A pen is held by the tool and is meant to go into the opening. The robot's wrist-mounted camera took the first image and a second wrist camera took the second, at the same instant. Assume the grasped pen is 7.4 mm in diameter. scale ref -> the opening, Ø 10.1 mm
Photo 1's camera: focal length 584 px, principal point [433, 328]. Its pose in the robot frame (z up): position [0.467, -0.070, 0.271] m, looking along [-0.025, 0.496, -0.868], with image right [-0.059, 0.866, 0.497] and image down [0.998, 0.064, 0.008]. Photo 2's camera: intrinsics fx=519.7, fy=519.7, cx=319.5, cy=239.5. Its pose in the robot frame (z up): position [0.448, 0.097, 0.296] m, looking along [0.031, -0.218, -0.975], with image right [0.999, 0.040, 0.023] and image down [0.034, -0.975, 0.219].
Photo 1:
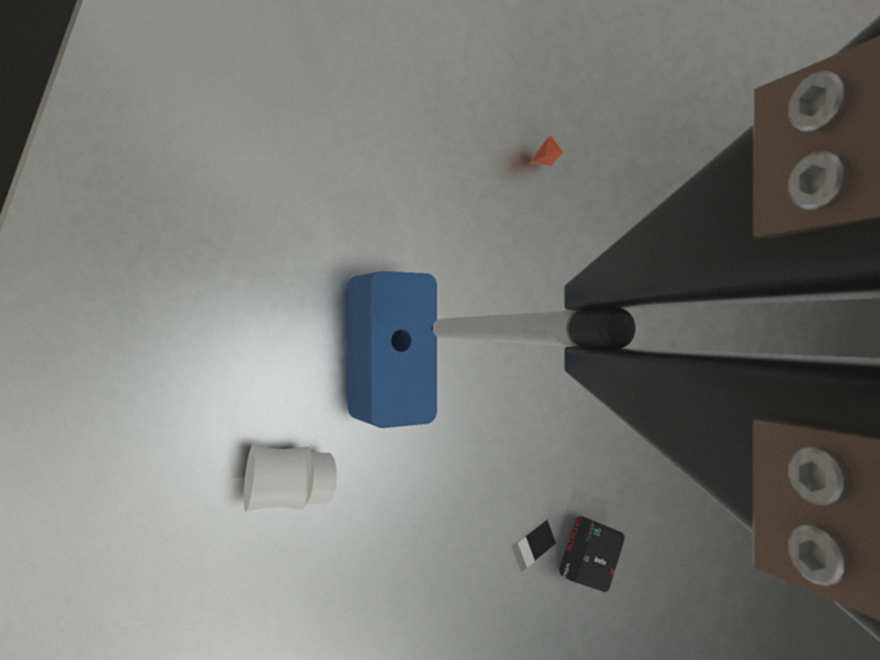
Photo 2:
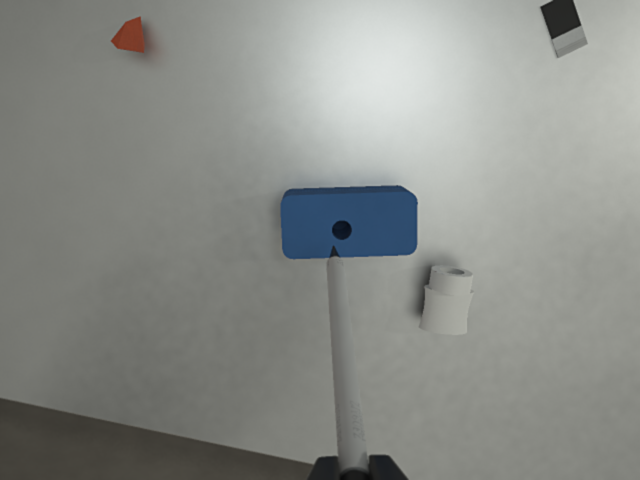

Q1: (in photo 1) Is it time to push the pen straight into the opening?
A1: Not yet. Swing the pen's tail end 15 deg away from the viewer, pivoting on its leading end. Move the pen 5.6 mm toward the bottom of the picture and 1.4 mm away from the viewer. Then guide it straight in.
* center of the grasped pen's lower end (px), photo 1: [431, 328]
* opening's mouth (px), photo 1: [401, 340]
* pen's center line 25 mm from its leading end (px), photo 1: [449, 328]
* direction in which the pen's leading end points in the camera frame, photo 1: [-0.26, 0.00, 0.97]
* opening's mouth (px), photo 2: [341, 230]
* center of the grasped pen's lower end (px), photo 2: [333, 246]
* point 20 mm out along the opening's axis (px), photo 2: [344, 238]
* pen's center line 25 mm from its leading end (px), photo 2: [336, 275]
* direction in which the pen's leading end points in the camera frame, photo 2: [-0.02, -0.46, 0.89]
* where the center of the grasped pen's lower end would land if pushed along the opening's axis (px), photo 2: [330, 232]
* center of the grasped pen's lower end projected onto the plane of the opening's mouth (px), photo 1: [399, 327]
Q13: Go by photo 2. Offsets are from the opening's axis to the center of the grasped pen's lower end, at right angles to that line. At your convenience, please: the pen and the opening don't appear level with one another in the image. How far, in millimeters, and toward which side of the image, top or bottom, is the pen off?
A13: Toward the bottom, 1.3 mm
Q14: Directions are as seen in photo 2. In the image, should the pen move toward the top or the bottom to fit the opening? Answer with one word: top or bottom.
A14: top
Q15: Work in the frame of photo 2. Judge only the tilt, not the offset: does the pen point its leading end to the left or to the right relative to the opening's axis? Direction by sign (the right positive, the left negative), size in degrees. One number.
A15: 0
